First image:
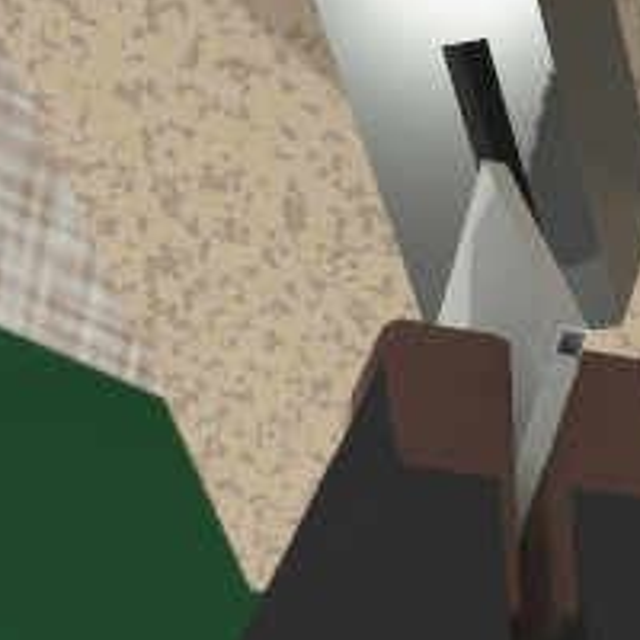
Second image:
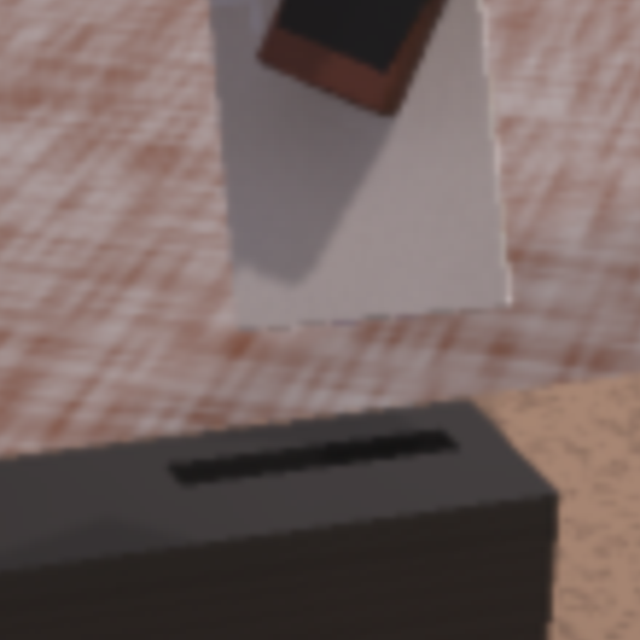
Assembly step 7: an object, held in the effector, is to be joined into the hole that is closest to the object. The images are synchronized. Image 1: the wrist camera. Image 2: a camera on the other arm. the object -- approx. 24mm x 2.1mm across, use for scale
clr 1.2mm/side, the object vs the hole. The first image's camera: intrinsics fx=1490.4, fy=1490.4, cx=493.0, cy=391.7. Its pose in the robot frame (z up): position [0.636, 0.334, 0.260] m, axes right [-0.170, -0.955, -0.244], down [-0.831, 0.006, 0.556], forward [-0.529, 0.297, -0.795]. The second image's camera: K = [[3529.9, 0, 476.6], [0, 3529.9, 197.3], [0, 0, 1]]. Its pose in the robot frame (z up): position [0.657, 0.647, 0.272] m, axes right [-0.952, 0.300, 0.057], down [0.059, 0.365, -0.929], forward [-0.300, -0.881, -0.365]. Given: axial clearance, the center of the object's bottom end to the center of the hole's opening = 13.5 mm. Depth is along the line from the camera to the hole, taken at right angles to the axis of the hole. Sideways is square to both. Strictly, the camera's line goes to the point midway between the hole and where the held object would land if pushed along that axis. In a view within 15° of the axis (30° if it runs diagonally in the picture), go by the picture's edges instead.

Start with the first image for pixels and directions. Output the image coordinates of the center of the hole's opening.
[501, 173]

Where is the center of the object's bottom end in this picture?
[459, 285]

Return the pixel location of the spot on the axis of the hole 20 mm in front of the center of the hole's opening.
[444, 276]

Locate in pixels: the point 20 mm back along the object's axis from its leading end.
[498, 394]

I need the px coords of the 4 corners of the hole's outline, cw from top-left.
[441, 46], [486, 37], [557, 289], [514, 294]

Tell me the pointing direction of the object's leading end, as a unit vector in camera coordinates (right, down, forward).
[-0.17, -0.49, 0.86]

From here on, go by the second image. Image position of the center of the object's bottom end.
[374, 319]

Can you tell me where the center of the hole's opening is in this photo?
[314, 456]

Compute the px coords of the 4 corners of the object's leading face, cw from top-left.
[237, 332], [242, 331], [511, 307], [508, 307]

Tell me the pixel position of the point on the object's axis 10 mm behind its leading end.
[363, 205]

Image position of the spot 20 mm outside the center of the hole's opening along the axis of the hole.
[323, 248]

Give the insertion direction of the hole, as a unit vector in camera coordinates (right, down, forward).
[-0.06, 0.93, 0.37]

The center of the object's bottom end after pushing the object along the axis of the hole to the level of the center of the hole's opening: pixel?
[367, 459]

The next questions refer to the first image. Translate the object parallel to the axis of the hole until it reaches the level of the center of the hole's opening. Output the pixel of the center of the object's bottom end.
[495, 215]

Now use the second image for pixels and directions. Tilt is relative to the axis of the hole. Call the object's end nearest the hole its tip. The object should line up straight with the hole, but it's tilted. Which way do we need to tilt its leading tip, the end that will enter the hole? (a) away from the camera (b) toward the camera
a

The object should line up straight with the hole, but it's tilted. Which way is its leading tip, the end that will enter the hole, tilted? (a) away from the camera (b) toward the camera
b

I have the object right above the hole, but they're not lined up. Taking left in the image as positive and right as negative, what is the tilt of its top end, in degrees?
7.8°

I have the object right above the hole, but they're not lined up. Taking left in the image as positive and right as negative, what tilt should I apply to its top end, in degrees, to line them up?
-7.8°

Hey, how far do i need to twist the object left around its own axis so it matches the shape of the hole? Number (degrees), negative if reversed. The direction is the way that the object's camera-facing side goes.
-31.0

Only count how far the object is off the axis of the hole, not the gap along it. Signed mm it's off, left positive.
-4.7 mm

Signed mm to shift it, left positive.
4.7 mm

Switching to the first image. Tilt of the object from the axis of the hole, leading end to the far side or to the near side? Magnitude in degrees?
15.5 deg to the far side
